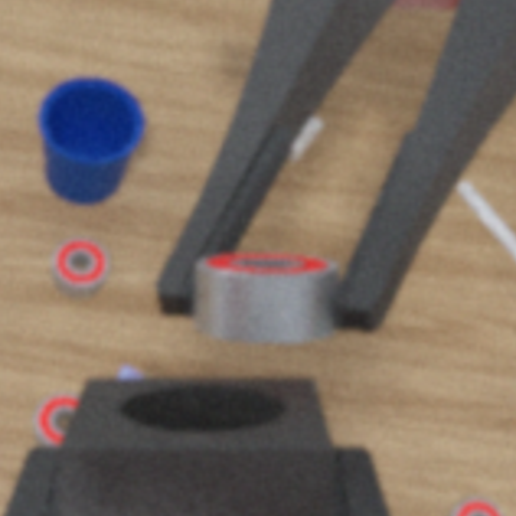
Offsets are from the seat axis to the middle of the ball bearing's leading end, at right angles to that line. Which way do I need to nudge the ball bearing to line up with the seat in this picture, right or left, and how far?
Left, 7.6 mm

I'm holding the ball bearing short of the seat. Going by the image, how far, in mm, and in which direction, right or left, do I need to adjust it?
7.6 mm, left

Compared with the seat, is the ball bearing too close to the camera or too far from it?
Too far

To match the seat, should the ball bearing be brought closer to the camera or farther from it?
Closer
